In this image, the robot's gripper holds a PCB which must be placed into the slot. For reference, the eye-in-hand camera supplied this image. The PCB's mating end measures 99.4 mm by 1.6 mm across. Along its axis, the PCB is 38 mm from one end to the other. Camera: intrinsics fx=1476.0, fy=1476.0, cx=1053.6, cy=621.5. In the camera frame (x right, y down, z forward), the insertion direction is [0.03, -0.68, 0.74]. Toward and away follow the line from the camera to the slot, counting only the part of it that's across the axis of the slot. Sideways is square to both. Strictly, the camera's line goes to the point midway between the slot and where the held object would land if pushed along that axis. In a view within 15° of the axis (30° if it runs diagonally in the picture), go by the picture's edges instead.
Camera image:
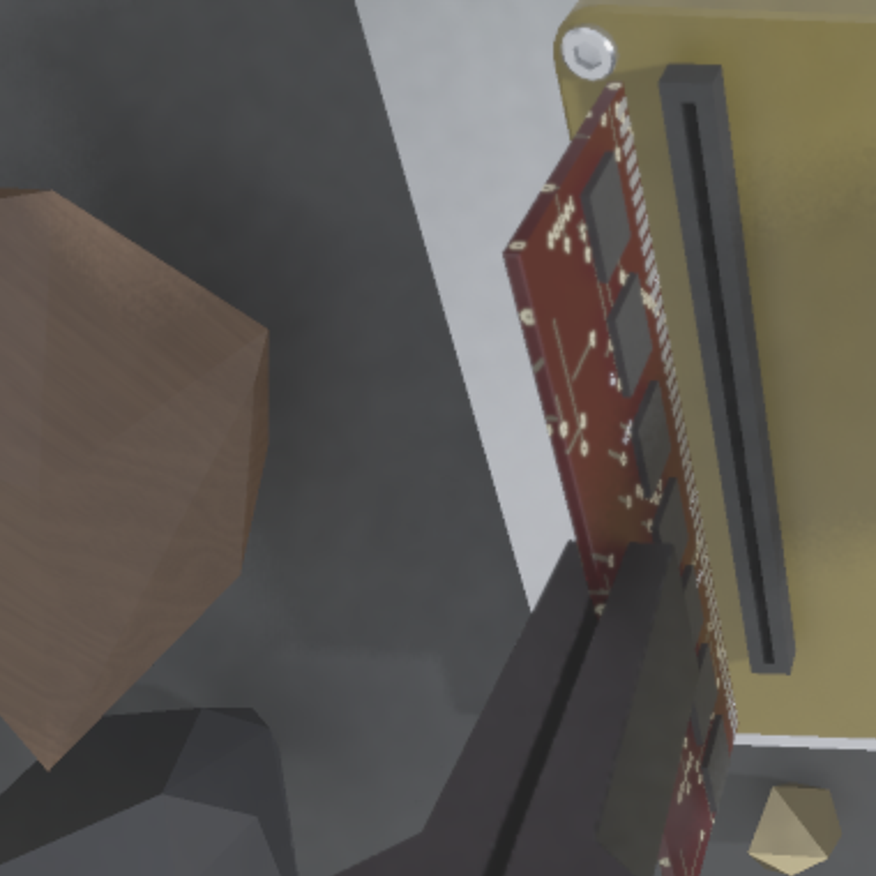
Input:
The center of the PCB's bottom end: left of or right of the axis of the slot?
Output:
Left
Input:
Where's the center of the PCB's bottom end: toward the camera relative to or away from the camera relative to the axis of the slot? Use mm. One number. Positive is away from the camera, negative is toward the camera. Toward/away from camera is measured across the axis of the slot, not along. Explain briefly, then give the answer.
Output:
Leading end at (685, 458), slot at (734, 426)
Gap along the axis ≈ 27.6 mm
Pushed straight in, it lands at (726, 343)
Its miss has a component of 74.5 px toward the camera
Scale that way ≈ 5.53 px/mm
Offset = 74.5 / 5.53 = 13.5 mm
Answer: -13.5
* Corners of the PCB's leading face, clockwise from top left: (613, 104), (627, 105), (736, 710), (726, 710)
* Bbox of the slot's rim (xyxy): [682, 119, 773, 654]
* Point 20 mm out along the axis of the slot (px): (707, 508)
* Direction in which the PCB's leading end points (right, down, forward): [0.03, -0.68, 0.74]
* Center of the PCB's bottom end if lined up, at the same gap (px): (696, 543)
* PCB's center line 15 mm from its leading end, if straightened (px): (658, 531)
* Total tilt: 0°
